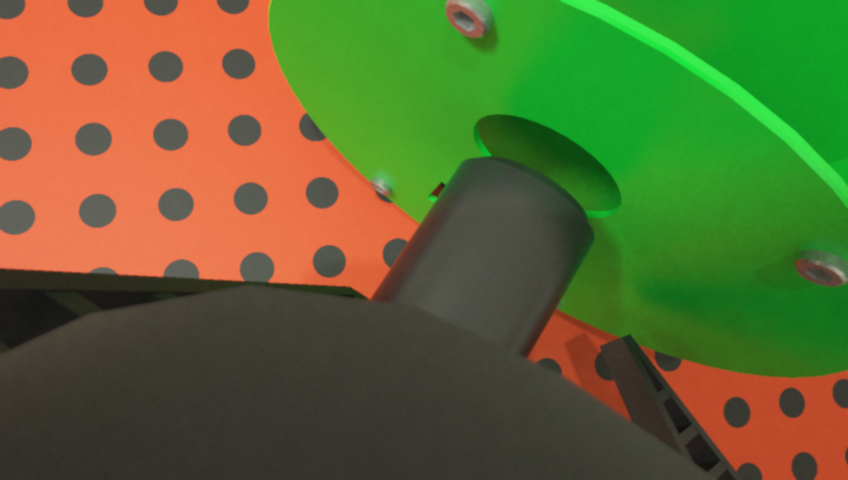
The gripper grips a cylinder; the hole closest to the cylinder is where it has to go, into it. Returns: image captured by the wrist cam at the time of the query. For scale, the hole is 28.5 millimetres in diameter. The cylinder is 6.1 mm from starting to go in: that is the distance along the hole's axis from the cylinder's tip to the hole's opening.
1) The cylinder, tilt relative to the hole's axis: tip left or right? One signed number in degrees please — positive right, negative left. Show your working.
Tip at (529, 197)
20 mm back along its center line: (468, 295)
If it were straight, that would be at (468, 295)
The difference has a component of 0.0 px left
At about 6.2 px/mm, that's 0.0 / 6.2 = 0.0 mm
Its tail end leans asin(0.0 / 20) = 0° that way
Answer: 0
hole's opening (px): (544, 169)
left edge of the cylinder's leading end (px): (474, 164)
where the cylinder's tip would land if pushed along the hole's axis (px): (547, 169)
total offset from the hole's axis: 0.9 mm
